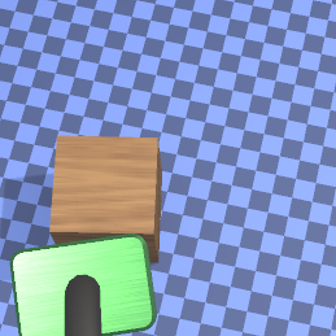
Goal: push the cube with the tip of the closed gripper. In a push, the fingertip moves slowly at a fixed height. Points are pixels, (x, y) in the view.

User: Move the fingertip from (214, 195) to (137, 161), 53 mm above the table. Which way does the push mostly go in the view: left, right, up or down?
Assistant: left

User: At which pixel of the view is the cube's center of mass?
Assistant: (109, 200)

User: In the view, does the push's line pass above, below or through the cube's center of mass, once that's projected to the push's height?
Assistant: Above it

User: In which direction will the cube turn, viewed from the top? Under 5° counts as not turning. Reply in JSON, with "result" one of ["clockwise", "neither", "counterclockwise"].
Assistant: {"result": "counterclockwise"}
